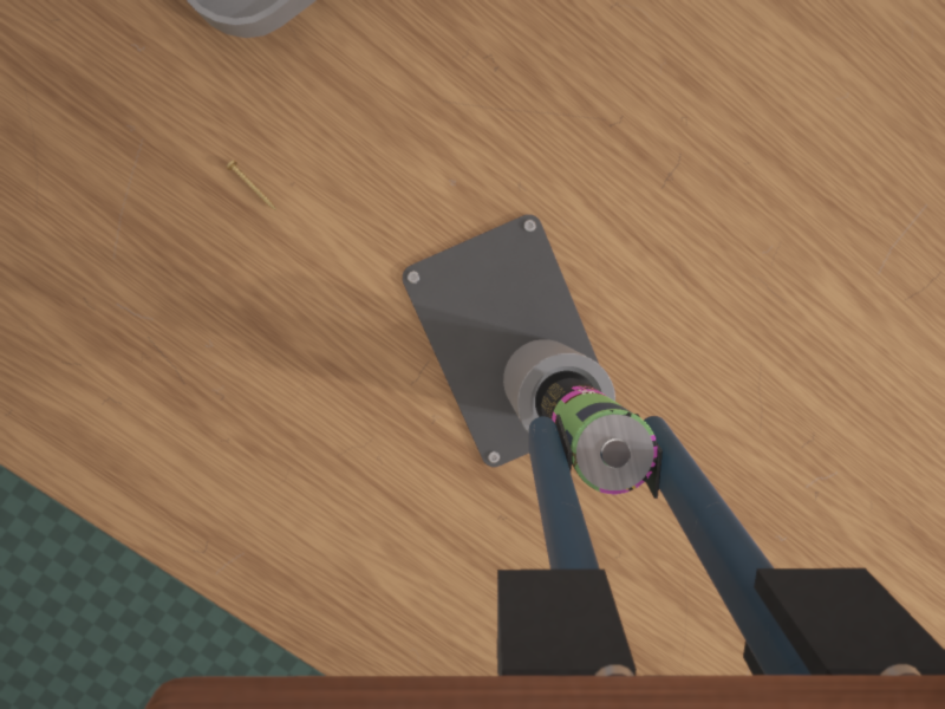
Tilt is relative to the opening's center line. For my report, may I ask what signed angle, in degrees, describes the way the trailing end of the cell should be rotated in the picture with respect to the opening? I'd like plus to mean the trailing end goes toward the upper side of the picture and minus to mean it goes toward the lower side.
-3°

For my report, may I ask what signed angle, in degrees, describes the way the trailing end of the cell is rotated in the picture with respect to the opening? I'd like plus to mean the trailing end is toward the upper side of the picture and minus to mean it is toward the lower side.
+3°

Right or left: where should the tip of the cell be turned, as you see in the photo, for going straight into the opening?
left
